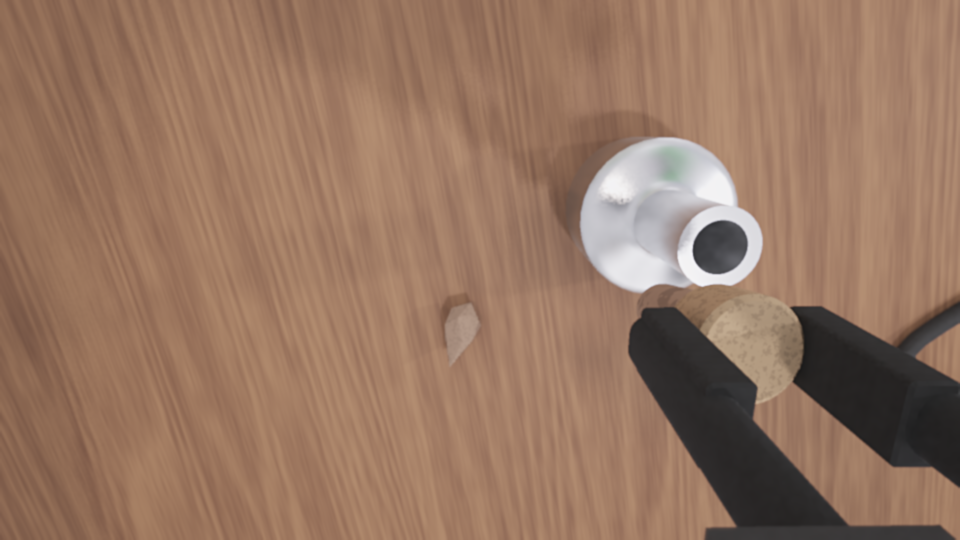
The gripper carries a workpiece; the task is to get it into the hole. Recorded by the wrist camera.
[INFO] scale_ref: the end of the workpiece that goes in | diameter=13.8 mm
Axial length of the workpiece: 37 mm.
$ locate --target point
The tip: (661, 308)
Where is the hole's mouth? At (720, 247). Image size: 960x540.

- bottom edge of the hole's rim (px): (716, 275)
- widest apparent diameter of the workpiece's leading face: 51 px
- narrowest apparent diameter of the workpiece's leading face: 48 px
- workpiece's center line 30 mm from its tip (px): (729, 340)
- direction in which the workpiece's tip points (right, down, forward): [-0.07, -0.12, 0.99]
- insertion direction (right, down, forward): [-0.02, -0.26, 0.97]
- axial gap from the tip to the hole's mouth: 10.9 mm
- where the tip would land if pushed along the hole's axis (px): (646, 294)
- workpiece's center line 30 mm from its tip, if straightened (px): (718, 362)

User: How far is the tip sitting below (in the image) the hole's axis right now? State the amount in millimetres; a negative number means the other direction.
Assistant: 12.2

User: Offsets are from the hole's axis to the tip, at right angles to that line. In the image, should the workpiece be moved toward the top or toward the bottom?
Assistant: Top

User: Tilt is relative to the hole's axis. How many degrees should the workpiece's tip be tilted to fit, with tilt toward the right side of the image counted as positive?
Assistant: 3.1°

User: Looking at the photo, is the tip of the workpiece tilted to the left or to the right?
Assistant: To the left.

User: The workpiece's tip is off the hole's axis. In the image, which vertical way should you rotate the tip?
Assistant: Up
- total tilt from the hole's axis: 8.4°
